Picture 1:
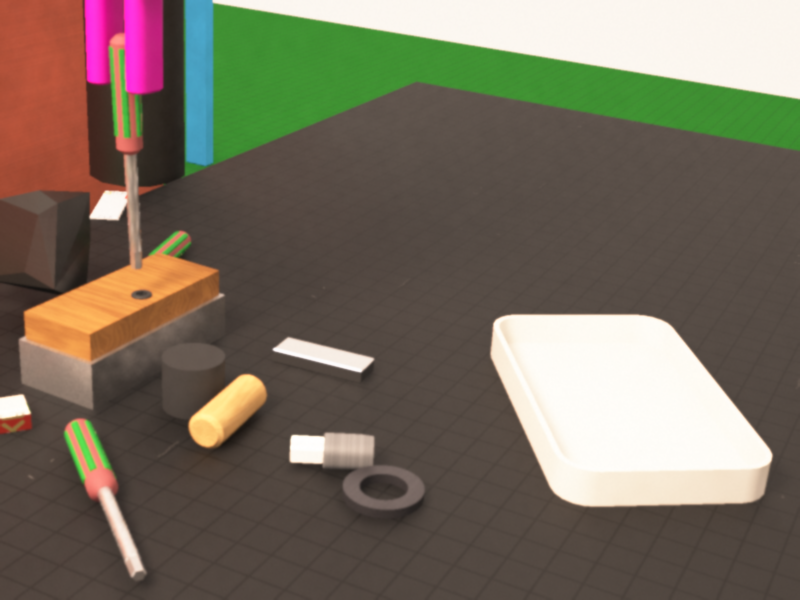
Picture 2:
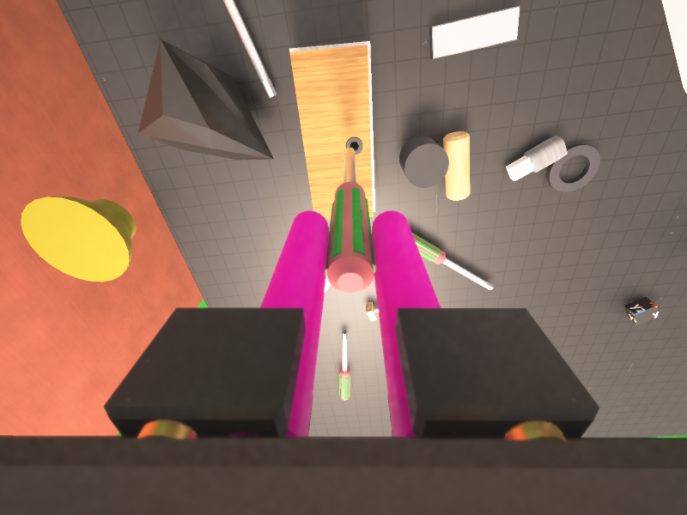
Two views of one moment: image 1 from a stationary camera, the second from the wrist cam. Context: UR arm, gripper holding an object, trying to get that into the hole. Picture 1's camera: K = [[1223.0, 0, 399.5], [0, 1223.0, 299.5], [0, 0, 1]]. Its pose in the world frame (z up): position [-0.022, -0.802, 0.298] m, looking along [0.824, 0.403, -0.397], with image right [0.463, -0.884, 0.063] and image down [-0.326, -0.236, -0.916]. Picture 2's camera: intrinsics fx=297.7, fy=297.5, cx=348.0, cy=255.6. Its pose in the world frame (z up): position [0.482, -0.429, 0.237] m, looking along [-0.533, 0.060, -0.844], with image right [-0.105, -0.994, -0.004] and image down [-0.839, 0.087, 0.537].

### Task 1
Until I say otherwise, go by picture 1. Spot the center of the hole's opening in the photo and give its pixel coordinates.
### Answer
(141, 293)

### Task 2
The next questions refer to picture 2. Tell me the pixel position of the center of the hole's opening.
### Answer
(354, 146)

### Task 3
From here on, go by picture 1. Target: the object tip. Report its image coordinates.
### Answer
(136, 267)

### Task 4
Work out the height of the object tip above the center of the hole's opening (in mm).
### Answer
13.5

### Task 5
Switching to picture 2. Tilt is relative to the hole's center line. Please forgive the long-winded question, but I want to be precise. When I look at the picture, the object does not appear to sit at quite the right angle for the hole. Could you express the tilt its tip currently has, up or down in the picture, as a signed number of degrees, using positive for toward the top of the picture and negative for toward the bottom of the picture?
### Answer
+2°

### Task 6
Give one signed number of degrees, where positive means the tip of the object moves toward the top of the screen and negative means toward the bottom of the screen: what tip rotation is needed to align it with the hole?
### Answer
-2

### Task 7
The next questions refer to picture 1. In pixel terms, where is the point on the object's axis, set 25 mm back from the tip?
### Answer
(134, 222)

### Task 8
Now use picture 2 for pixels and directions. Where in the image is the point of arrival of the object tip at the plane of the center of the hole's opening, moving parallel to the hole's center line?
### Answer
(349, 146)

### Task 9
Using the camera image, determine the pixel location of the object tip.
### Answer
(349, 151)

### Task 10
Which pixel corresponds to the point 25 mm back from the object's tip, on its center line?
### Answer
(349, 165)

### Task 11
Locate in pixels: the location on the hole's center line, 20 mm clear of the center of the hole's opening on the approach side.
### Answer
(354, 154)

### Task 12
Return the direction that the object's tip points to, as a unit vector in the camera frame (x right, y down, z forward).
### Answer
[0.00, -0.57, 0.82]

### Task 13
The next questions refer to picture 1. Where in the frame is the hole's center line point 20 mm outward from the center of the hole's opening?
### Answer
(140, 257)

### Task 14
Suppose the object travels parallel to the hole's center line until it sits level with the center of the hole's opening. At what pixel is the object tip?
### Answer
(137, 292)

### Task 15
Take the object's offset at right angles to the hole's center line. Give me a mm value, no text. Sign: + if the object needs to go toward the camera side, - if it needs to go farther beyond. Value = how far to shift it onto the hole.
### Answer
1.9

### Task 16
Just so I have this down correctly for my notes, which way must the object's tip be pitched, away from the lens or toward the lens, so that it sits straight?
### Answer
Toward

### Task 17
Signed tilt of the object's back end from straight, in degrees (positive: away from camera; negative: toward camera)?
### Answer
-2°
